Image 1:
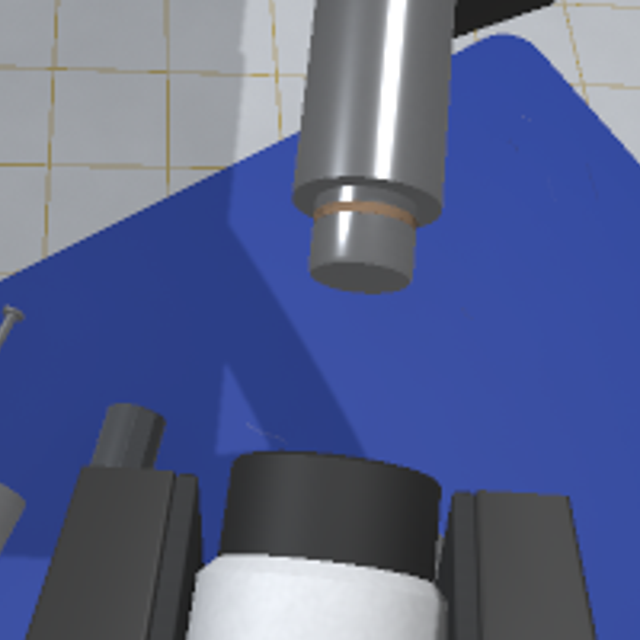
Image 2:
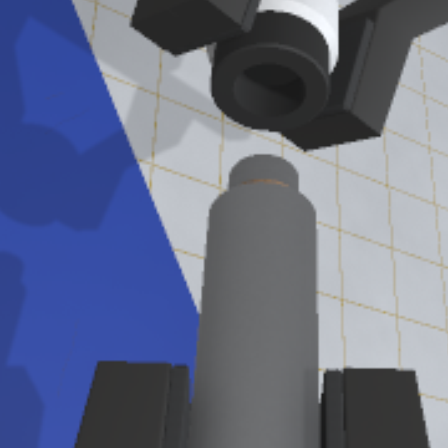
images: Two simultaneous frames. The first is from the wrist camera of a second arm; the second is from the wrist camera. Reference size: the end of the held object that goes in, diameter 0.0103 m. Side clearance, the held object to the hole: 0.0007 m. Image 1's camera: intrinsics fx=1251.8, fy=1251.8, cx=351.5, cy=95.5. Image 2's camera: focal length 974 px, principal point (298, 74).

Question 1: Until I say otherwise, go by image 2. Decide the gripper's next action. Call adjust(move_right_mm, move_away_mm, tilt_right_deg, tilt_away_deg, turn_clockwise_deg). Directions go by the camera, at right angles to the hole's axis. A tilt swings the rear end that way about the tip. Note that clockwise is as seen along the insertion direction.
adjust(0.0, 0.1, -1, -1, 0)
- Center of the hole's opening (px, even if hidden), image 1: (336, 472)
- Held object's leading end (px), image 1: (360, 278)
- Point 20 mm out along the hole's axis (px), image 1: (361, 263)
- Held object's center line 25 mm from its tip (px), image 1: (380, 52)
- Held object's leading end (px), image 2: (264, 176)
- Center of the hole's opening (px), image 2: (269, 90)
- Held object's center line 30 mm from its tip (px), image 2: (257, 360)
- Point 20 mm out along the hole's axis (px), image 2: (263, 184)
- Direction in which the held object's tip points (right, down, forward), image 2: [0.00, -0.68, 0.74]
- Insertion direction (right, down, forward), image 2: [0.02, -0.67, 0.74]
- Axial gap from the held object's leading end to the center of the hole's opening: 18 mm
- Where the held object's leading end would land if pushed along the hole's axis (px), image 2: (269, 90)
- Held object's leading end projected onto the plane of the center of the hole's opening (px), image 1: (337, 472)

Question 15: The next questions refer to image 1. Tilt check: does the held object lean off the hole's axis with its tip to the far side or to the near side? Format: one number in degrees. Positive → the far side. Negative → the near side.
0
